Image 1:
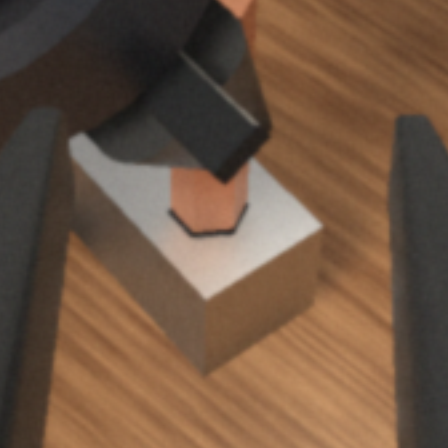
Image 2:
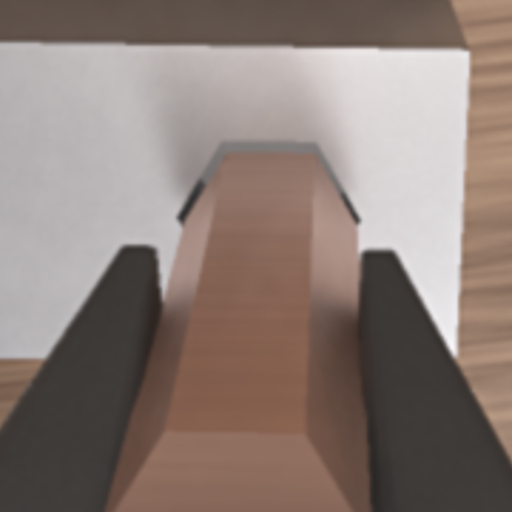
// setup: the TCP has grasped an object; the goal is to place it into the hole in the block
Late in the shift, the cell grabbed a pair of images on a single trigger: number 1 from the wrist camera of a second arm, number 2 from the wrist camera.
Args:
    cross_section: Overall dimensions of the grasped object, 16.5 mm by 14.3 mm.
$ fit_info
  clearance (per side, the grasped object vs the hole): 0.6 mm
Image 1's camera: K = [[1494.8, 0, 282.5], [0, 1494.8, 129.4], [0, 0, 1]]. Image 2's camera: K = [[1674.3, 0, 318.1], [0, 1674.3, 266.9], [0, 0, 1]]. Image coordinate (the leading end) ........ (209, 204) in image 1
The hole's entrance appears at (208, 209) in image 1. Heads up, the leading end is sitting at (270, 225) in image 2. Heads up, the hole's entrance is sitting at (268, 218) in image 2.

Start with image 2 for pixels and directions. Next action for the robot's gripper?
It's lined up and straight, so guide it straight in.
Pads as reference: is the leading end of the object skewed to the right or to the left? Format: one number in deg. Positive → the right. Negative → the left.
0
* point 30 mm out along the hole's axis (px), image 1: (210, 115)
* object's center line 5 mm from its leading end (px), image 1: (209, 189)
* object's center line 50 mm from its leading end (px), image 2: (244, 454)
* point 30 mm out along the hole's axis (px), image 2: (255, 333)
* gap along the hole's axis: 1.9 mm
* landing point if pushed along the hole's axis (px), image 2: (271, 219)
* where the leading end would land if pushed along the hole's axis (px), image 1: (209, 209)
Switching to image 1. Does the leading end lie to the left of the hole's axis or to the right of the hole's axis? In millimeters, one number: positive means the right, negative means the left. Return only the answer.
0.1
